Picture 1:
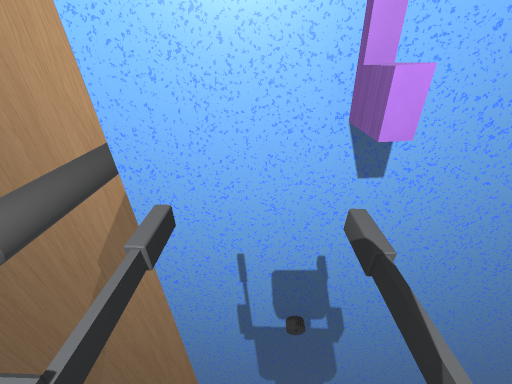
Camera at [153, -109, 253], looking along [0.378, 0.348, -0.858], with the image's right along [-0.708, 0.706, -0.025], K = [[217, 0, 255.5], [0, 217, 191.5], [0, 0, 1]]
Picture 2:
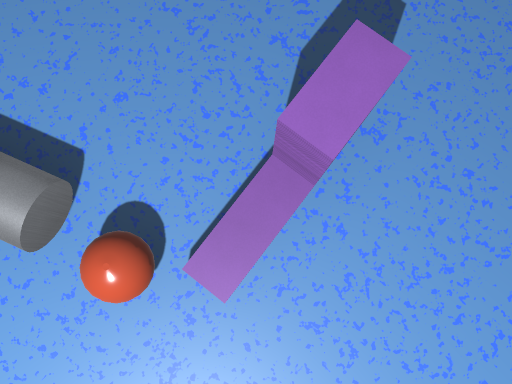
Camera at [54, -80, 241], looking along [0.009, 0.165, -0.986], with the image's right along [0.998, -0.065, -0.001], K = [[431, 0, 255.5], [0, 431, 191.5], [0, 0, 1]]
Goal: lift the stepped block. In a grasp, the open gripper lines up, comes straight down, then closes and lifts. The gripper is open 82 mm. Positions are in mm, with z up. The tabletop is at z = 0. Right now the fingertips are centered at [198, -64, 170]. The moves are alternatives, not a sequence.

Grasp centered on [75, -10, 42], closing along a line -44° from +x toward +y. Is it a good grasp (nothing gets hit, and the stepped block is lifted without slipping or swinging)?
Yes.

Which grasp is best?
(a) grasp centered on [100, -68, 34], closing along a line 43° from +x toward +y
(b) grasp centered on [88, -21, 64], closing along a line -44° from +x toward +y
(b)

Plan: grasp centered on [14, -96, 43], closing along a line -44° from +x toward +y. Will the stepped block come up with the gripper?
No.

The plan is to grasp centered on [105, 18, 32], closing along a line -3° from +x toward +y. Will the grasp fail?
Yes

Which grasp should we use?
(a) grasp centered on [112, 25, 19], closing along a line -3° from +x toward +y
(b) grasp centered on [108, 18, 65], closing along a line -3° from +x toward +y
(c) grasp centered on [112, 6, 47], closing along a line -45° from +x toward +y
(c)
